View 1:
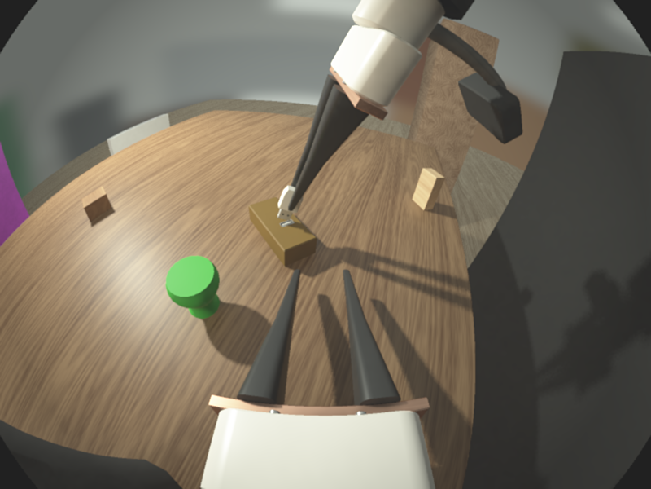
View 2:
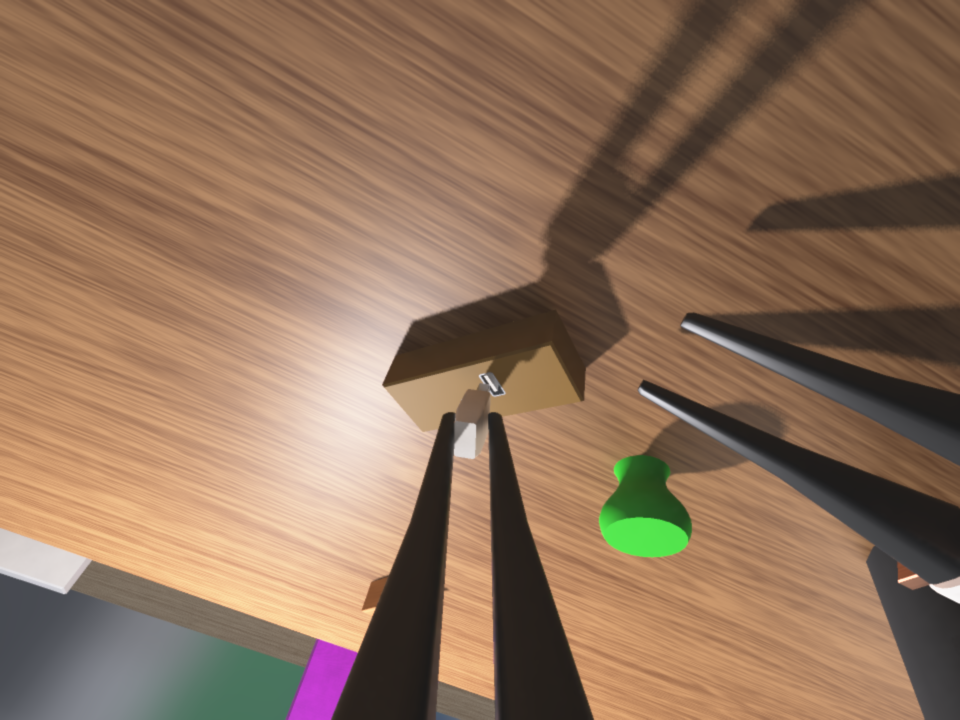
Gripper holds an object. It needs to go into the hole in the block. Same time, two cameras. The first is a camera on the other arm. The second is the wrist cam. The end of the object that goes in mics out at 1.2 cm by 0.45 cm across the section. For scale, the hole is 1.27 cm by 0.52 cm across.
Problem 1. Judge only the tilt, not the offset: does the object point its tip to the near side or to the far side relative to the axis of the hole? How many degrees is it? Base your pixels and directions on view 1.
Near side, 3°
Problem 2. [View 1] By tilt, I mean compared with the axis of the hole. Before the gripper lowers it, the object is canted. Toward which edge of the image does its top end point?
Right
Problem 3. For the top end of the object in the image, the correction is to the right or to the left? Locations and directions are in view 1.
left
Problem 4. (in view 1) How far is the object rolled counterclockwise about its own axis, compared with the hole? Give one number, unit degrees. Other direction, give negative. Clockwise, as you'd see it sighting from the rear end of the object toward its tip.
-26
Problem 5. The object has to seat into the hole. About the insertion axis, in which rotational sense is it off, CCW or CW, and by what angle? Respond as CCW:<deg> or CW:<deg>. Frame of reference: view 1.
CW:26
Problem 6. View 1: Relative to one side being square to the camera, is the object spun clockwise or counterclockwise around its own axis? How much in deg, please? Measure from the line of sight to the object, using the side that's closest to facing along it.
Hard to tell from this view: somewhere between 2° counterclockwise and 33° counterclockwise. I'd look again from closer, or from another side.
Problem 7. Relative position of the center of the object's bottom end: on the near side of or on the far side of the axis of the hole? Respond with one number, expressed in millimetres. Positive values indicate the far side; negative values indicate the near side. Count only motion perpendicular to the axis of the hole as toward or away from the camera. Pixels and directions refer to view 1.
2.7
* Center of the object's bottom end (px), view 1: (283, 218)
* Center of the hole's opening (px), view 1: (286, 223)
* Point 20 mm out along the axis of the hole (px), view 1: (287, 206)
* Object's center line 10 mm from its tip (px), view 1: (286, 210)
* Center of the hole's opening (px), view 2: (492, 384)
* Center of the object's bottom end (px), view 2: (484, 396)
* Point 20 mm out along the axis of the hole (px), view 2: (483, 421)
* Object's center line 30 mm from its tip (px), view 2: (467, 435)
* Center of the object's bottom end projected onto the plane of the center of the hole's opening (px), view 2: (486, 389)
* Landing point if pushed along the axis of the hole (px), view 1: (283, 221)
